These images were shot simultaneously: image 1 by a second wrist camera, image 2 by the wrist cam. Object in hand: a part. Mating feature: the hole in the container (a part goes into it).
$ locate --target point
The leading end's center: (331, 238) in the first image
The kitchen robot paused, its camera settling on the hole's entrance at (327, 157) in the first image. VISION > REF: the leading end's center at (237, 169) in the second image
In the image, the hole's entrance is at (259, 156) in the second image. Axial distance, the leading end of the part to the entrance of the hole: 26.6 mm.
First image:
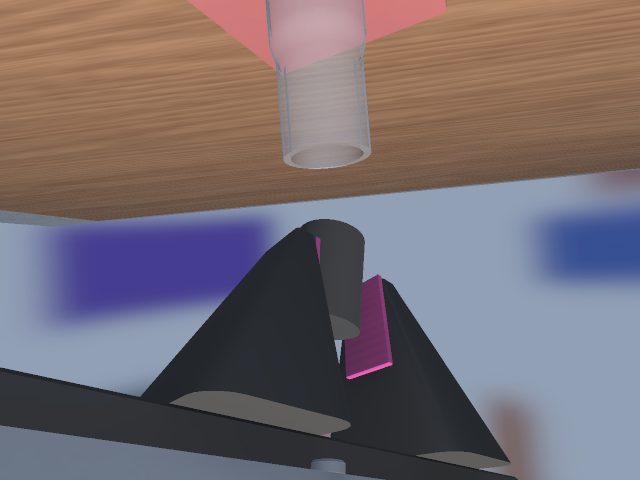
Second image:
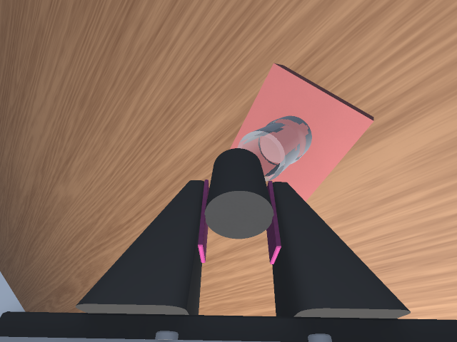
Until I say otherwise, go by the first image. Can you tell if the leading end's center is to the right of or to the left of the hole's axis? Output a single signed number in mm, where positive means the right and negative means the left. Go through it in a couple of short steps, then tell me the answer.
Leading end at (331, 238), hole at (327, 157)
Gap along the axis ≈ 26.6 mm
Pushed straight in, it lands at (324, 158)
Its miss has a component of 2.9 px to the left
Scale that way ≈ 3.06 px/mm
Offset = 2.9 / 3.06 = 0.9 mm
Answer: -0.9

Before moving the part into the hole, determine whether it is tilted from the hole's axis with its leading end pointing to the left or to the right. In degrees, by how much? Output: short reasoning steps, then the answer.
Leading end at (331, 238)
10 mm back along its center line: (326, 265)
If it were straight, that would be at (333, 269)
The difference has a component of 6.6 px to the left
At about 3.16 px/mm, that's 6.6 / 3.16 = 2.1 mm
Its rear end leans asin(2.1 / 10) = 12° that way, so its leading end points to the right
Answer: 12° right

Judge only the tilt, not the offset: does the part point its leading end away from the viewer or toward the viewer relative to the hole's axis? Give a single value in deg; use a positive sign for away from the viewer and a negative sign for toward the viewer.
31

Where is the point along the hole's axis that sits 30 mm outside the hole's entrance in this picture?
(335, 249)

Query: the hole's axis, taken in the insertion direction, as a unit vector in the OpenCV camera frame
[-0.08, -1.00, 0.04]

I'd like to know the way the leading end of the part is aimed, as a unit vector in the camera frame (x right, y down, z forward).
[0.16, -0.84, 0.52]

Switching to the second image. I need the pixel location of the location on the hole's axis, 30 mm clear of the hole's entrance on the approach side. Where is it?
(233, 173)

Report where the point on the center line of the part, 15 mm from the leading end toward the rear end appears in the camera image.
(238, 190)

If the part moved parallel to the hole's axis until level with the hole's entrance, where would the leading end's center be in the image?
(260, 154)

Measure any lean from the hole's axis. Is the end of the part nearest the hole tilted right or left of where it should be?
left

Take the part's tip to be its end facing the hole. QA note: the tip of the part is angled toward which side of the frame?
Left

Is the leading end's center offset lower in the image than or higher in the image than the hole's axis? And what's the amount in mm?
1.3 mm higher

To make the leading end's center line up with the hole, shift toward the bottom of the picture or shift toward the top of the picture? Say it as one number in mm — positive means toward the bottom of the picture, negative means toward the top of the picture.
1.3
